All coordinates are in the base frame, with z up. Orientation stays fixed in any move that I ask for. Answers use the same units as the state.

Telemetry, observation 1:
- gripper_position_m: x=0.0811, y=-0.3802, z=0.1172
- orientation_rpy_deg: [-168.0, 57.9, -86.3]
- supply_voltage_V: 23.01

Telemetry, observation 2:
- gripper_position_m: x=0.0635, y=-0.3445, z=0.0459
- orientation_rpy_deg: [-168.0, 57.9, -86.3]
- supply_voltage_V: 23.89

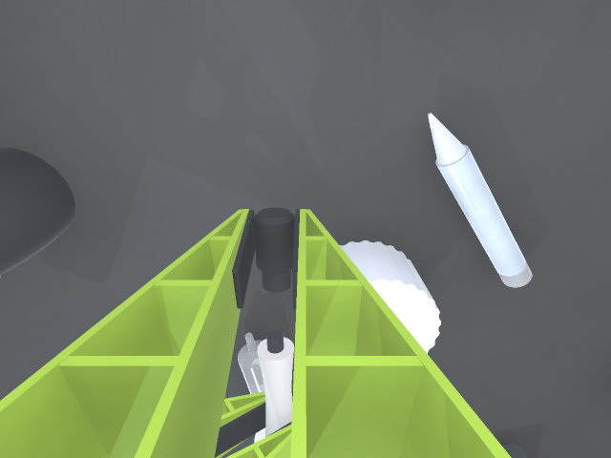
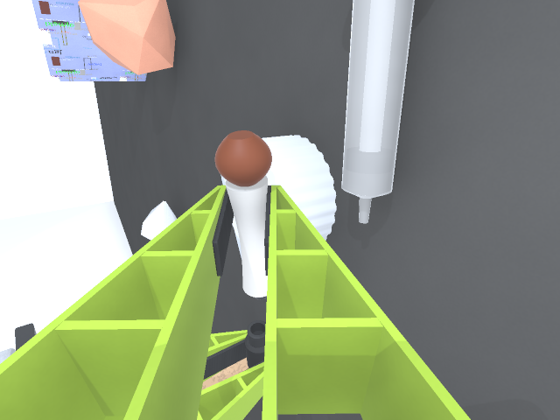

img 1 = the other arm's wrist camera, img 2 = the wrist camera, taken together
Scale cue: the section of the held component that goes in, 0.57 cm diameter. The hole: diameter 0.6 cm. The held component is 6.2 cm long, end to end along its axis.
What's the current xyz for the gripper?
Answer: x=0.0635, y=-0.3445, z=0.0459

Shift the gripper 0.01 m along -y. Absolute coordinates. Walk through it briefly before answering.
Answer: Now at x=0.0635, y=-0.3445, z=0.0459
Move by x=0.0000, y=-0.0100, z=0.0000
x: 0.0635 + 0.0000 = 0.0635
y: -0.3445 - 0.0100 = -0.3545
z: 0.0459 + 0.0000 = 0.0459
Answer: x=0.0635, y=-0.3545, z=0.0459

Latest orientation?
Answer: [-168.0, 57.9, -86.3]
